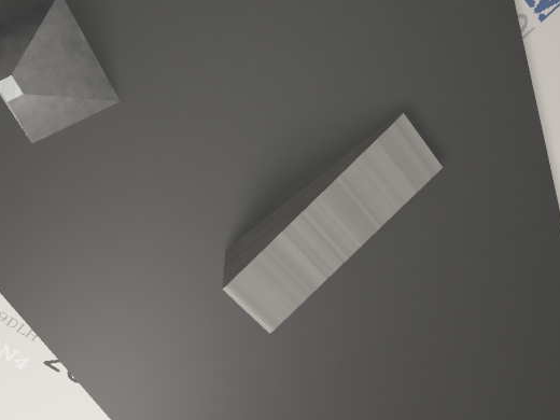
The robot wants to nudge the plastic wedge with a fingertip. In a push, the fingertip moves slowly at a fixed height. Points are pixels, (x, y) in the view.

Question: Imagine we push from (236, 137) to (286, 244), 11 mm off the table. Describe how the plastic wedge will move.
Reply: It slides, and turns counterclockwise by about 20° (seen from above).

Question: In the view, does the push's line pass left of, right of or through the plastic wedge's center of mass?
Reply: Left of it

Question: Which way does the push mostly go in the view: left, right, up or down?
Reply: down
